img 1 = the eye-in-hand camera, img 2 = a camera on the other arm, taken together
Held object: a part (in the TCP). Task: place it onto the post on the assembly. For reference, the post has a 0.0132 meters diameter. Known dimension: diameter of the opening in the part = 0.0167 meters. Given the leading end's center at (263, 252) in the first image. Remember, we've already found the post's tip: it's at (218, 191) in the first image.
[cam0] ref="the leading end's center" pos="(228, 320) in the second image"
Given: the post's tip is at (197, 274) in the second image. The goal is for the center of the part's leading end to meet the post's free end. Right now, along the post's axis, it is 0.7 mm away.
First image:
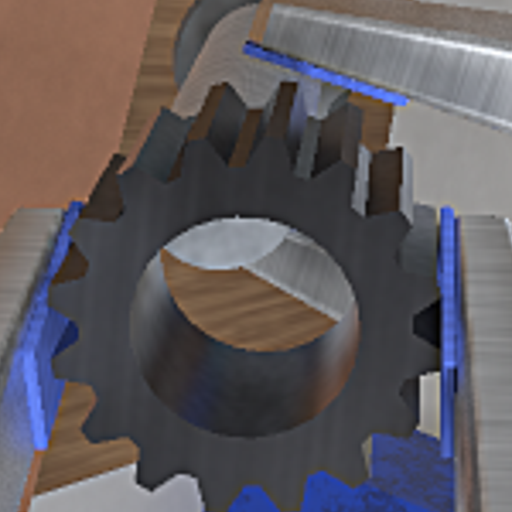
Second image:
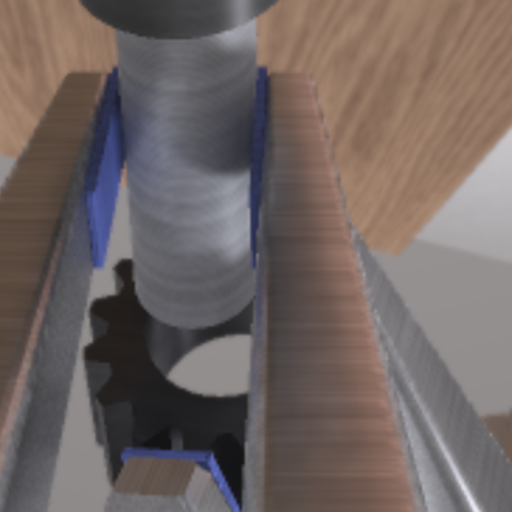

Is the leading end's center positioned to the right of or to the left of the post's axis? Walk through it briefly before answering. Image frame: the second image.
Leading end at (228, 320), post at (197, 274)
Gap along the axis ≈ 0.7 mm
Pushed straight on, it lands at (228, 315)
Its miss has a component of 28.5 px to the right
Scale that way ≈ 9.8 px/mm
Offset = 28.5 / 9.8 = 2.9 mm
Answer: right

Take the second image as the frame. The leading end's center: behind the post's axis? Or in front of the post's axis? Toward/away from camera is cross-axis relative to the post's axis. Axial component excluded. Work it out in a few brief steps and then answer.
The second image: leading end at (228, 320), post at (197, 274)
The first image: leading end at (263, 252), post at (218, 191)
Let g be the gap along the axis, d the offset away from the second image's camera, and s the offset to the right in the second image
s ≈ 2.9 mm
In the second image it looks 4.5 mm out along the axis: 0.67 g - 0.74 d + 0.01 s = 4.5
In the first image it looks 5.1 mm across the axis (right is positive): -1.0 d - 0.08 s = 5.1
Solving: g = 0.8 mm, d = -5.3 mm
Answer: in front

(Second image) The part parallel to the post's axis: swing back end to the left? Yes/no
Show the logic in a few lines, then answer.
Leading end at (228, 320)
10 mm back along its center line: (234, 388)
If it were straight, that would be at (230, 389)
The difference has a component of 3.7 px to the right
At about 9.64 px/mm, that's 3.7 / 9.64 = 0.4 mm
Its back end leans asin(0.4 / 10) = 2° that way, so its leading end points to the left
Answer: yes

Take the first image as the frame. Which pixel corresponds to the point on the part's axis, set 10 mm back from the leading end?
(248, 313)

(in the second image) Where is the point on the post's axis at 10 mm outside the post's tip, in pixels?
(201, 342)

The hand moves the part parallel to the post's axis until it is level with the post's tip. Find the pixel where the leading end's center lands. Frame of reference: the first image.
(263, 249)
